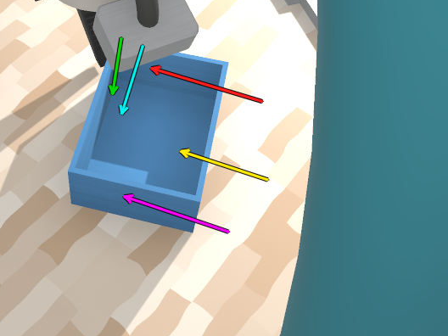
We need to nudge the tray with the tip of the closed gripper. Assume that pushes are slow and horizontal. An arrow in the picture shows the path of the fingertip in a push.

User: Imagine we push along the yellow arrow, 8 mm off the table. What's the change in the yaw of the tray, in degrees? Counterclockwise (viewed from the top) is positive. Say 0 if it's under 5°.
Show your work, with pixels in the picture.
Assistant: The push goes from [267, 179] to [181, 151].
In the picture, it goes mostly left.
The center of mass is at [151, 136]. Projected to the push's height, it's at [150, 142].
The push's line passes through the center of mass.
Pushing left, through the center of mass, slides it with almost no turn.
Answer: 0
